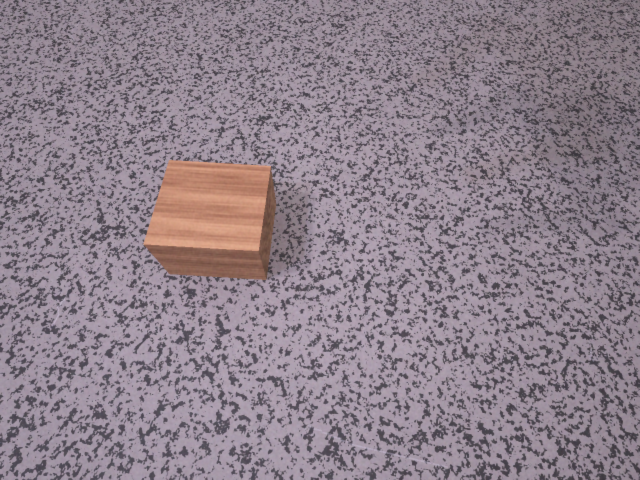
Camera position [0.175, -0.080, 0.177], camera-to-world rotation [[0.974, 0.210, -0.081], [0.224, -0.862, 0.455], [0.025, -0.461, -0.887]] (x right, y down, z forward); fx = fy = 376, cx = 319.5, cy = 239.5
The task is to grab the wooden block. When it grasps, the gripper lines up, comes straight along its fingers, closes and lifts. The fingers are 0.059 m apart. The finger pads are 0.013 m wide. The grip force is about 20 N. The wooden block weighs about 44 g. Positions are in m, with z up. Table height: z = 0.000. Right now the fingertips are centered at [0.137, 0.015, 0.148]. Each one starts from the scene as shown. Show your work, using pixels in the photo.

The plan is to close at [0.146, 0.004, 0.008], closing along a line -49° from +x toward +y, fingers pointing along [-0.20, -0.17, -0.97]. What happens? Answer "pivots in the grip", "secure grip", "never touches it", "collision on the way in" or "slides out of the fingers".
Open fingertips: [267, 195] and [319, 287]
Their height above the table: 0.008 m
Way in: a finger hits the wooden block at [262, 167].
Answer: collision on the way in

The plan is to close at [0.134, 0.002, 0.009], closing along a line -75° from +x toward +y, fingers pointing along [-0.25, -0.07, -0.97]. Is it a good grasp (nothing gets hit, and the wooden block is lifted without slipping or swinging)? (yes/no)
Open fingertips: [269, 188] and [266, 292]
Their height above the table: 0.009 m
Way in: clear.
The fingers overlap it by 0.024 m from their tips.
Width at the pads: 0.045 m
Once gripped, the pads press on it head-on.
Weight: about 44 g
Center of mass: [218, 221]
The pads can hold that.
Answer: yes

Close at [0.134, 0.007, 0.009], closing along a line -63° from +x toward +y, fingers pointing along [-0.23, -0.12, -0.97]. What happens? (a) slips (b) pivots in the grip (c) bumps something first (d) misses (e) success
Open fingertips: [260, 181] and [282, 280]
Their height above the table: 0.009 m
Way in: clear.
The fingers overlap it by 0.025 m from their tips.
They meet a corner or a slope.
That's too steep for friction to hold.
Answer: a

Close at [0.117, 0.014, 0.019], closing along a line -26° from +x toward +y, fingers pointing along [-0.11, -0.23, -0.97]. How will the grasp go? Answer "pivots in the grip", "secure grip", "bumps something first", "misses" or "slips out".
Open fingertips: [199, 169] and [285, 231]
Their height above the table: 0.019 m
Way in: clear.
The fingers overlap it by 0.017 m from their tips.
They meet a corner or a slope.
That's too steep for friction to hold.
Answer: slips out

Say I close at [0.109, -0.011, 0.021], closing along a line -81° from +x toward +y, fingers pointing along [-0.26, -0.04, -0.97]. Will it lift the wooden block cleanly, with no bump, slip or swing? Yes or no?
Open fingertips: [192, 298] and [219, 186]
Their height above the table: 0.021 m
Way in: a finger hits the wooden block at [236, 164].
Answer: No
